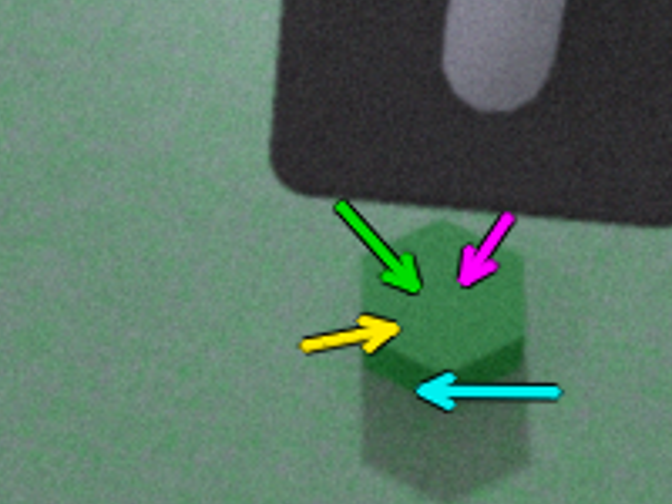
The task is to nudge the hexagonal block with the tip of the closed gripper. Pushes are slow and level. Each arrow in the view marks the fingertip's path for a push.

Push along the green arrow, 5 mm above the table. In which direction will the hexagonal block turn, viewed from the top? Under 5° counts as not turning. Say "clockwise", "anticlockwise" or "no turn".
no turn
